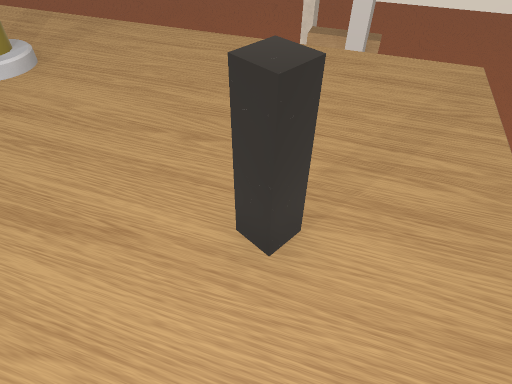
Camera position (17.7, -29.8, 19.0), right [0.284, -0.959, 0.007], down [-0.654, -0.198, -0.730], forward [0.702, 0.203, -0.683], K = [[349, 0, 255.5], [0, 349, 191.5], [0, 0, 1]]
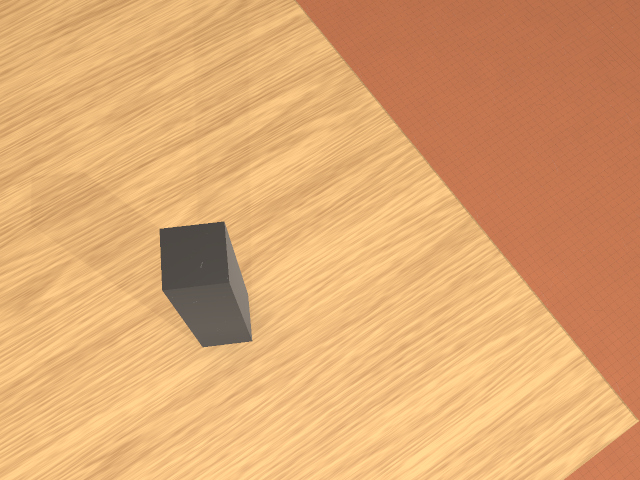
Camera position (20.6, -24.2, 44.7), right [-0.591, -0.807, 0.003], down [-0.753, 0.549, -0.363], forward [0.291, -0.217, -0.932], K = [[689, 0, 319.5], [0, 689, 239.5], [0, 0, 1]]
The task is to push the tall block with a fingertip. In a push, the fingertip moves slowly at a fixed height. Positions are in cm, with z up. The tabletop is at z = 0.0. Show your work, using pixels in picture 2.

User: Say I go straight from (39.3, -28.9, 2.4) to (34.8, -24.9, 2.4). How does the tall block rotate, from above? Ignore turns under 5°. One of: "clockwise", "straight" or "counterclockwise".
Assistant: Center of mass: (212, 292)
Path: (209, 220) to (195, 307)
Looking along the push, its line passes 1.6 cm right of the center of mass.
Pushing on the right turns it counterclockwise.
Answer: counterclockwise
